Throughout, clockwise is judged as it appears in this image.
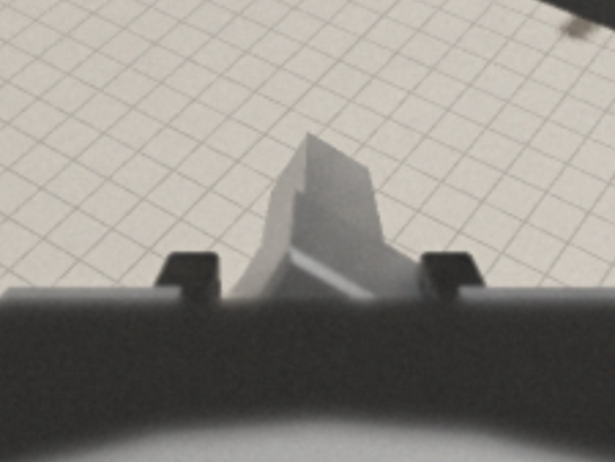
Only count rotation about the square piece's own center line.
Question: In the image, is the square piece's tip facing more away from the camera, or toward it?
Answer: away
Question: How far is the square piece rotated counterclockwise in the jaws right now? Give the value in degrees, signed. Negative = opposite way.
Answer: -31.5
